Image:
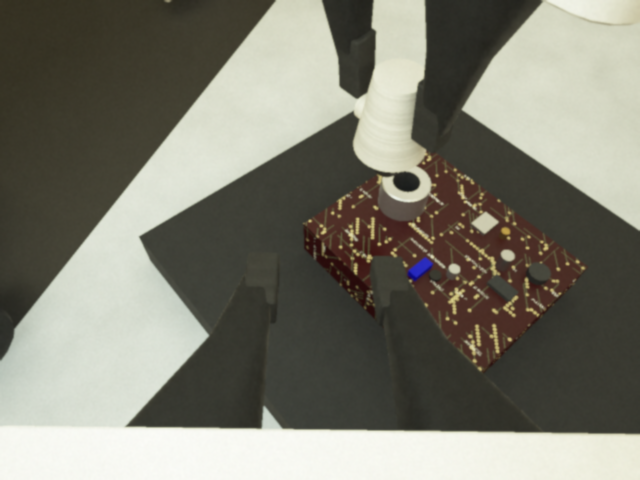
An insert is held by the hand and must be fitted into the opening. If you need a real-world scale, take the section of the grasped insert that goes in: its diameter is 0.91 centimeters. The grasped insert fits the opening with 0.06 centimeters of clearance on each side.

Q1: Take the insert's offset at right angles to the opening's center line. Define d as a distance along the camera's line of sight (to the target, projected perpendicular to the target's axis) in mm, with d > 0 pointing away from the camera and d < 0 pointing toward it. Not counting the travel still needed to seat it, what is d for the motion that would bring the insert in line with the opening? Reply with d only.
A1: 6.0
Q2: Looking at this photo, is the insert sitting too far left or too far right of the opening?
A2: It's sitting too far left.
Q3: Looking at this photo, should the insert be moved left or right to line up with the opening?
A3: It should be moved right.
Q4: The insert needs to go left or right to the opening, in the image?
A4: Right
